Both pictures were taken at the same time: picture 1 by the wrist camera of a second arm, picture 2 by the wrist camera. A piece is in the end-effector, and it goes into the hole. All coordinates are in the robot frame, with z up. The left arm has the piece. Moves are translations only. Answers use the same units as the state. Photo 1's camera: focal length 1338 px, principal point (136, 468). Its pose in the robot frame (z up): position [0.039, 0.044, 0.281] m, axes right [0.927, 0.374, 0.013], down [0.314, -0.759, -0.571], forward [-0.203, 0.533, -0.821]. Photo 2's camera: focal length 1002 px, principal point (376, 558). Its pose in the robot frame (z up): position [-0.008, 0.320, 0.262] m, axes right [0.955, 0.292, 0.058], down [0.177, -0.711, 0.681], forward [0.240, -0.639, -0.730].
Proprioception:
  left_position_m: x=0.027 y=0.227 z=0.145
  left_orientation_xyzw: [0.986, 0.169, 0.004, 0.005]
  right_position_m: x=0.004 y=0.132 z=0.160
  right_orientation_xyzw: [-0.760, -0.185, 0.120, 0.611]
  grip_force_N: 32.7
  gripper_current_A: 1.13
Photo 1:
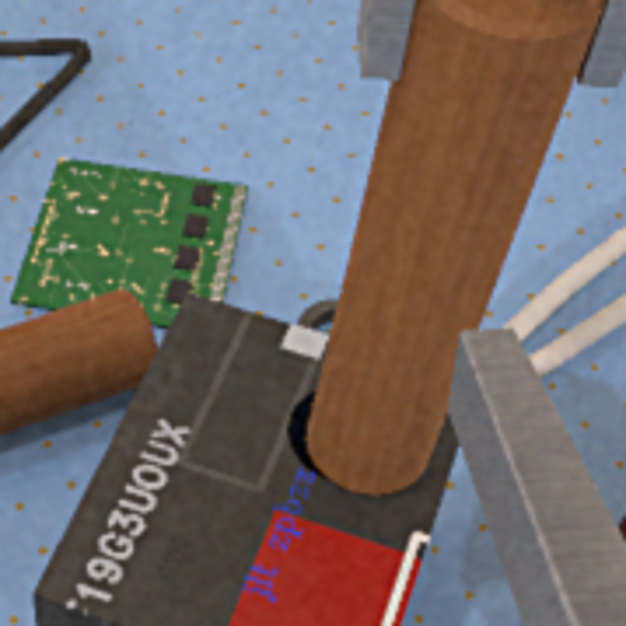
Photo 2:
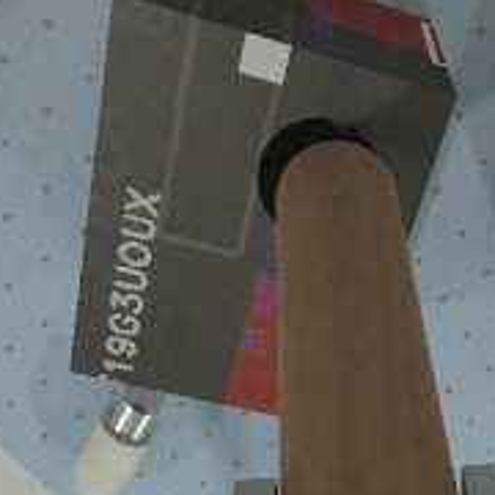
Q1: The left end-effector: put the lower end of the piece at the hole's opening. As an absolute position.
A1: x=0.023 y=0.229 z=0.144
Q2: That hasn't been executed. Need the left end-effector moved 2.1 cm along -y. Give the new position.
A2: x=0.027 y=0.206 z=0.145
